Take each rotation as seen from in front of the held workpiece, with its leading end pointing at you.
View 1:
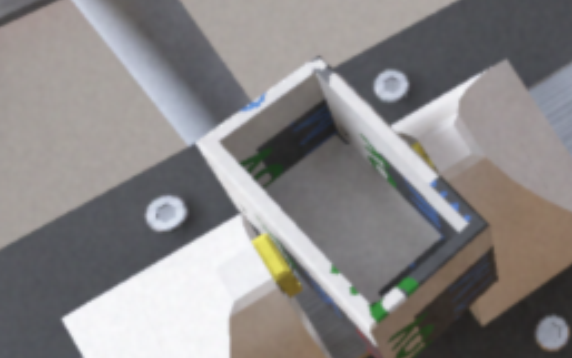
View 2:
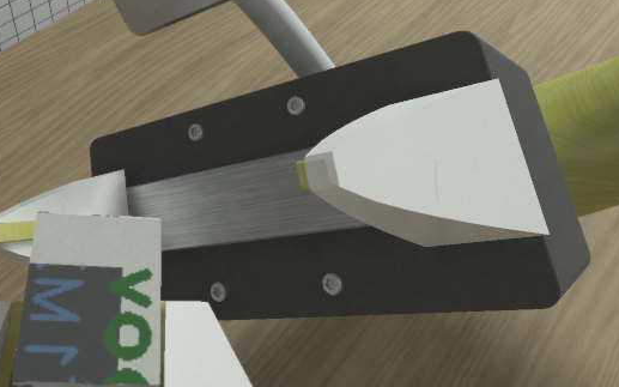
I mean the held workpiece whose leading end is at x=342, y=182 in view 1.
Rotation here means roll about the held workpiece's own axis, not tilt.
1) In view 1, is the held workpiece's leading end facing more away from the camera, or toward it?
toward
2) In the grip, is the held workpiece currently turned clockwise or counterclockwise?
counterclockwise
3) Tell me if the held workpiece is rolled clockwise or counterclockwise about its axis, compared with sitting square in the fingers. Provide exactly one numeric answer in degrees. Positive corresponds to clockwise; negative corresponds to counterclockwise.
-9
